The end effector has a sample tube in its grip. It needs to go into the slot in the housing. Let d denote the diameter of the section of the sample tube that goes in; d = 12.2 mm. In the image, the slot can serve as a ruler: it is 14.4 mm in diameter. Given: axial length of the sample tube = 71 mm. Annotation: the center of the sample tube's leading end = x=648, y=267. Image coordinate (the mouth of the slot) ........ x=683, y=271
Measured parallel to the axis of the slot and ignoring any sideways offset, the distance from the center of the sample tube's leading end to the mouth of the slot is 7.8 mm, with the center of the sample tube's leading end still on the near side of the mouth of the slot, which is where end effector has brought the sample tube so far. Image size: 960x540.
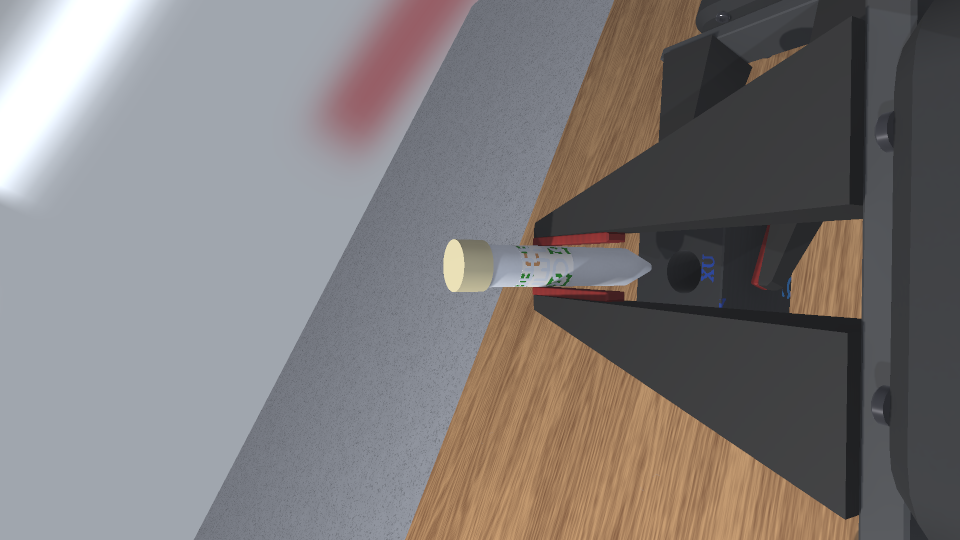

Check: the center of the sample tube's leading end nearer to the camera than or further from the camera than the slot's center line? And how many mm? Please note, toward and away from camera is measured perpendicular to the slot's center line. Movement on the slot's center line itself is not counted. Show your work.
Leading end at x=648, y=267, slot at x=683, y=271
Gap along the axis ≈ 7.8 mm
Pushed straight in, it lands at x=665, y=267
Its miss has a component of 17.9 px further from the camera
Scale that way ≈ 2.3 px/mm
Offset = 17.9 / 2.3 = 7.8 mm
Answer: 7.8 mm further
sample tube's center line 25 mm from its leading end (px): x=588, y=266
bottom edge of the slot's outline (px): x=683, y=293
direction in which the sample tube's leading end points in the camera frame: [0.90, 0.00, 0.44]
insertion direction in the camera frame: [0.90, 0.00, 0.44]
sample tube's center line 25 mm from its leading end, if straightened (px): x=588, y=267
